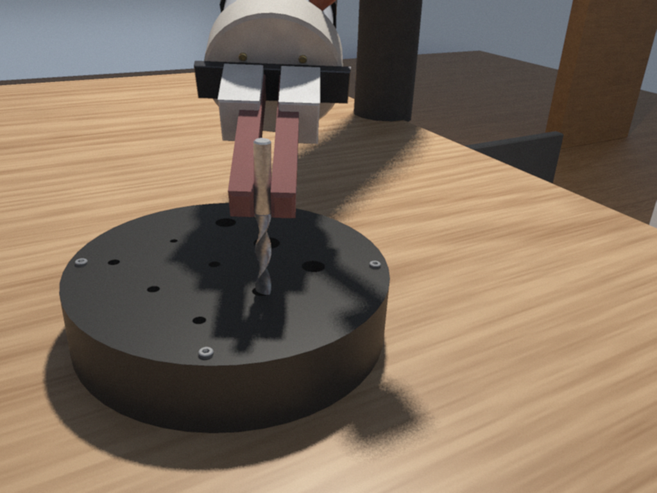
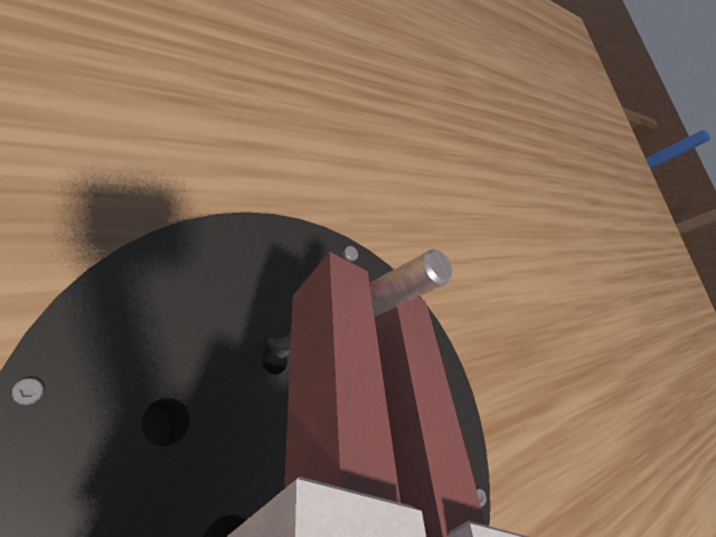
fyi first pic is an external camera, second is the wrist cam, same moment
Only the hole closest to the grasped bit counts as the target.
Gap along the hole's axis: 1.8 mm
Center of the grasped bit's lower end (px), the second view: [276, 348]
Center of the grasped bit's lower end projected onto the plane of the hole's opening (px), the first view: [263, 294]
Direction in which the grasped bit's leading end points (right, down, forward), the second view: [-0.57, 0.35, 0.74]
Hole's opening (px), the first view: [261, 291]
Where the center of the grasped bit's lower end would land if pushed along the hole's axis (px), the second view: [273, 349]
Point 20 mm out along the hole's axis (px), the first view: [260, 257]
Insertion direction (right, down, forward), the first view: [-0.04, 0.89, 0.45]
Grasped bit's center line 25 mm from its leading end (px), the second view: [311, 330]
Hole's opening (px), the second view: [274, 360]
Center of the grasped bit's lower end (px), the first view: [263, 291]
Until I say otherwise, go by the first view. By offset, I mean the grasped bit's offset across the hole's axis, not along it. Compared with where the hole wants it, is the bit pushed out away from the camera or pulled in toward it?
Pulled in
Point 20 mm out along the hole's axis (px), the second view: [302, 348]
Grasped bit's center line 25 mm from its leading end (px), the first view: [263, 249]
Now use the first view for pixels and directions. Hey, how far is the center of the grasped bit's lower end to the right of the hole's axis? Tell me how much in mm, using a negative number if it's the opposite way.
1.2
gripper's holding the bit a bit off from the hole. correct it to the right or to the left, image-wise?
to the left
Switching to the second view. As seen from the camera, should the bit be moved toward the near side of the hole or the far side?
near
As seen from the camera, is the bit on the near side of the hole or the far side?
far
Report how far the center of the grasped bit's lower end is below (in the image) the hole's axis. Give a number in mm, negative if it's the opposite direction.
-3.7
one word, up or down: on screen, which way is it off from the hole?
up
